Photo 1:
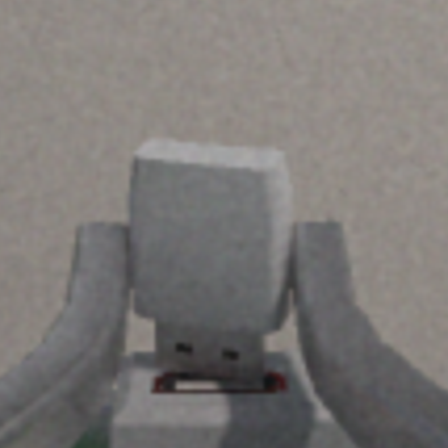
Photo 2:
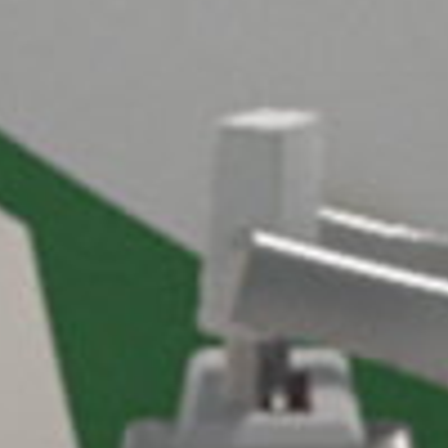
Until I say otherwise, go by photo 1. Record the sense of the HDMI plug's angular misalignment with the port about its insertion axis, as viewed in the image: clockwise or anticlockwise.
clockwise
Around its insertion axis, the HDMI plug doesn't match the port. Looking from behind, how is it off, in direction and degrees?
Clockwise by 17°
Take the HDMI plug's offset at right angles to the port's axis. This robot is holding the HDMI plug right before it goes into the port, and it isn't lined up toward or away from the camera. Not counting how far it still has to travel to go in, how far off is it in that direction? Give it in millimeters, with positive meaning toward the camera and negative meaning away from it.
-3 mm
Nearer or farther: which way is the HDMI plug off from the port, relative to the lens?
Farther
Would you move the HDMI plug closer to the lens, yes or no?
Yes
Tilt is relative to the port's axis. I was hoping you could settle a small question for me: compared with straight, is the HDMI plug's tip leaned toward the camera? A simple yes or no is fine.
No
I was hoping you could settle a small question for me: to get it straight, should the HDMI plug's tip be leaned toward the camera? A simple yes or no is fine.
Yes
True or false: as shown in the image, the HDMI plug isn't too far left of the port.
False
